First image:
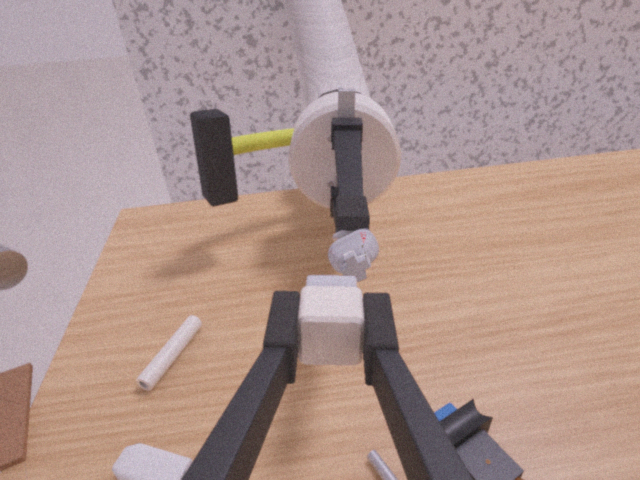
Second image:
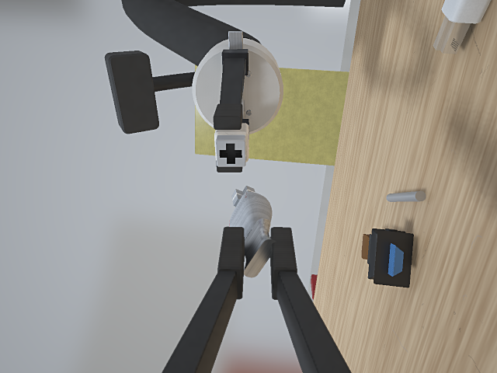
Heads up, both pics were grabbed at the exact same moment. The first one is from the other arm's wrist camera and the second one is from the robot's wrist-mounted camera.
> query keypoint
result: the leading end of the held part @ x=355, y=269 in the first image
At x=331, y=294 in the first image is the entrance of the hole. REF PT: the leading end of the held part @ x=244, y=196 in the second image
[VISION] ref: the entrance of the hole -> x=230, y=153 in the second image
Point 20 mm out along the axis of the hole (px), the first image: x=331, y=262
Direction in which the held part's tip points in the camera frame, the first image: [-0.02, 0.35, -0.94]
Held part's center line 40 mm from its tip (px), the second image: x=257, y=249
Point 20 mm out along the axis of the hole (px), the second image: x=228, y=170
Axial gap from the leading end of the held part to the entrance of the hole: 28.3 mm
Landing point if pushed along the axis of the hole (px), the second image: x=245, y=169
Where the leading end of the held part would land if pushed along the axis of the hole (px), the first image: x=358, y=314
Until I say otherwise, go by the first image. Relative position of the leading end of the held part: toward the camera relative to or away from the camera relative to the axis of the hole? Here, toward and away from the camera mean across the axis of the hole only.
Away
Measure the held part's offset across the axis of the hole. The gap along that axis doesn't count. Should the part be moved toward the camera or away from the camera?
toward the camera
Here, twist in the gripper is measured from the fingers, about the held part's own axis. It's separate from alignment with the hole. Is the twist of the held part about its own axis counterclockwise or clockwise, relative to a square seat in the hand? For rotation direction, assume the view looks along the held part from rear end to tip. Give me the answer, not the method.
Clockwise
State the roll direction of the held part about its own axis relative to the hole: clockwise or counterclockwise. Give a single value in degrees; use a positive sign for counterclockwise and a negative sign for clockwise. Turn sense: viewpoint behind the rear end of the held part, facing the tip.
-28.9
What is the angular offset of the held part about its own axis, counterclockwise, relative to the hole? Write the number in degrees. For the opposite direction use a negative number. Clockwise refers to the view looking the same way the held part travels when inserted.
-28.9
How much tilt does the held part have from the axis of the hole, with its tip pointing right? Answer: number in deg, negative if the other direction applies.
0.9
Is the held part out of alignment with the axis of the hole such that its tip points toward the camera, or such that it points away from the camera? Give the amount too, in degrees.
Toward, 9.5 degrees
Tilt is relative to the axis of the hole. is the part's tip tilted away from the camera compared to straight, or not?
no
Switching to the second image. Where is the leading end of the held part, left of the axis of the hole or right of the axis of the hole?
Right
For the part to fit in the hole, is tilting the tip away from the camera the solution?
No
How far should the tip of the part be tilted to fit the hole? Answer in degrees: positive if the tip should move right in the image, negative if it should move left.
+9.4°
